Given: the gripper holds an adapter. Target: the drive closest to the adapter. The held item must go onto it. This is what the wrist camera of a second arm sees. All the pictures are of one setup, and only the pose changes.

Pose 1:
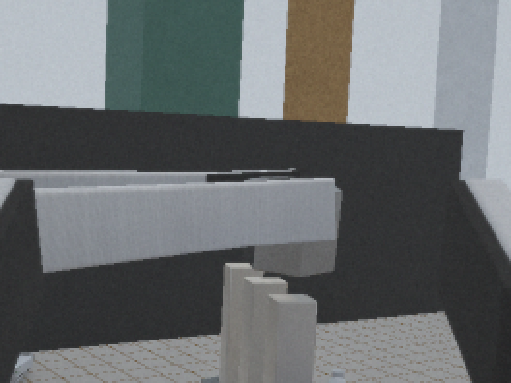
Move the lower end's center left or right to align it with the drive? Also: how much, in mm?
2.1 mm right
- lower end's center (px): (287, 263)
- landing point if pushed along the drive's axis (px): (285, 296)
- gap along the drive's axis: 10.4 mm

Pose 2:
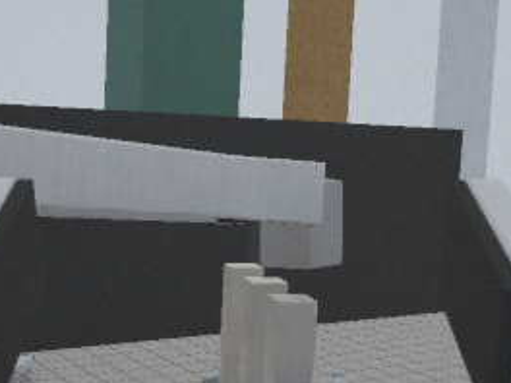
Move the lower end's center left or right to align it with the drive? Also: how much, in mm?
0.1 mm left
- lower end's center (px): (294, 261)
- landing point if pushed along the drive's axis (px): (292, 298)
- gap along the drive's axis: 11.4 mm

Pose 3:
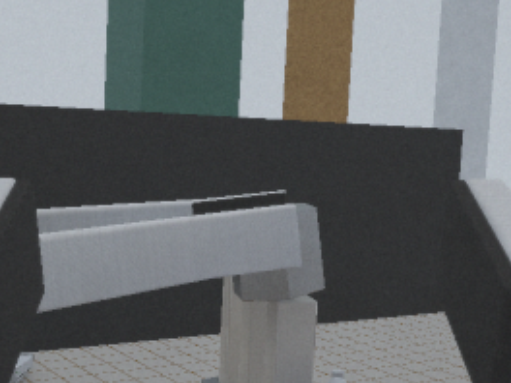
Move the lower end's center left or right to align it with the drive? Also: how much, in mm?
4.4 mm right
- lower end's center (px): (278, 290)
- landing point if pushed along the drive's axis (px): (278, 298)
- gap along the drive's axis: 2.2 mm
